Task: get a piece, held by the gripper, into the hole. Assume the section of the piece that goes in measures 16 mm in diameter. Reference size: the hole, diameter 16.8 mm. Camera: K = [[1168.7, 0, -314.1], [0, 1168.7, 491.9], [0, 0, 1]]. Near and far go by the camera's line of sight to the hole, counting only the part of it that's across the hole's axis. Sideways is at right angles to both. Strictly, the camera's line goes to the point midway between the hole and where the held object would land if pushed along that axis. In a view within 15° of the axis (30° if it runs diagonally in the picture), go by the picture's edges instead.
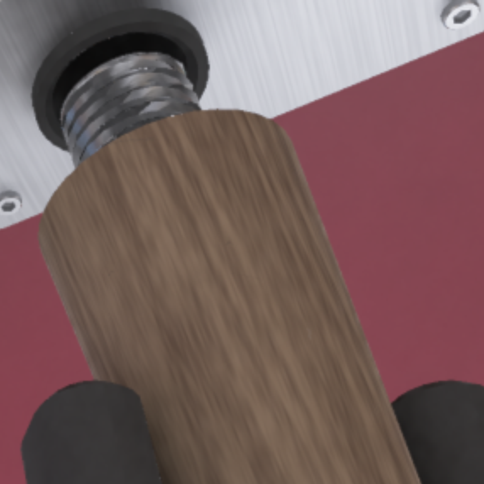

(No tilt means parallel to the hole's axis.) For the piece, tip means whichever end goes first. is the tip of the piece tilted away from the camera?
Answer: no

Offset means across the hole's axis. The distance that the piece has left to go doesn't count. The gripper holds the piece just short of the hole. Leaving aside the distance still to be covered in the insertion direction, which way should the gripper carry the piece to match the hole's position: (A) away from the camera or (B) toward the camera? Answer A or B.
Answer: A

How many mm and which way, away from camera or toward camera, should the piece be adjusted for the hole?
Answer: 1.3 mm away from the camera.

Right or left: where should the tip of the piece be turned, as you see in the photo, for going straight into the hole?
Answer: right

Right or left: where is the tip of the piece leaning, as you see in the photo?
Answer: left
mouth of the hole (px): [120, 93]
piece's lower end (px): [121, 99]
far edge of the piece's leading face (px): [131, 135]
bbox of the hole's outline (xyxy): [53, 37, 189, 143]
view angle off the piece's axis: 48.4°
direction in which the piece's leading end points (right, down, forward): [-0.10, -0.87, 0.49]
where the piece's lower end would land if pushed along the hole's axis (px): [117, 85]
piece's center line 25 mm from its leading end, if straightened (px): [162, 246]
